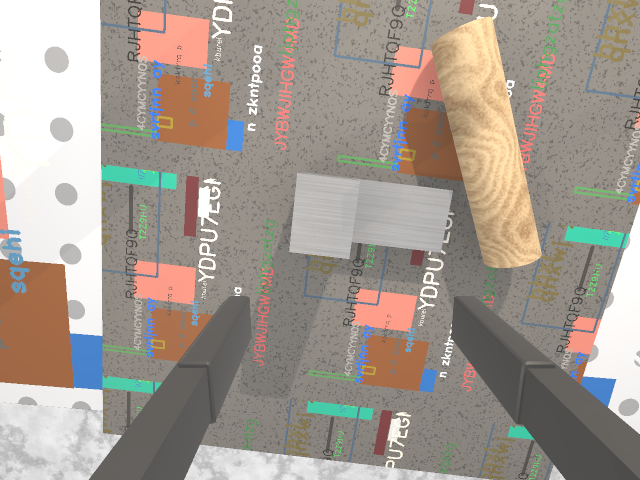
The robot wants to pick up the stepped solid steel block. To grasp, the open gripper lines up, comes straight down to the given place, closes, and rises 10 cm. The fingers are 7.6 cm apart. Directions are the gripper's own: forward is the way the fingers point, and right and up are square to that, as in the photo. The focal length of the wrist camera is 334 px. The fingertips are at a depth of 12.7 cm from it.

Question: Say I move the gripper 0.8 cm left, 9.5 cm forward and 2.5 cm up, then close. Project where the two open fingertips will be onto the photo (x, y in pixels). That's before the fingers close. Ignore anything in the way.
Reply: [268, 217] and [387, 216]

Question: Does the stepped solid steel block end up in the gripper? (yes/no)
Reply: yes

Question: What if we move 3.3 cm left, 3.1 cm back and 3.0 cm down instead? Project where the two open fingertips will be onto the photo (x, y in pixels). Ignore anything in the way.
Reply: [129, 451] and [375, 452]

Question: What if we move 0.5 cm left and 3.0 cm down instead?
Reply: [241, 388] and [433, 388]

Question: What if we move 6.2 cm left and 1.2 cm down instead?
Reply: [92, 345] and [287, 345]
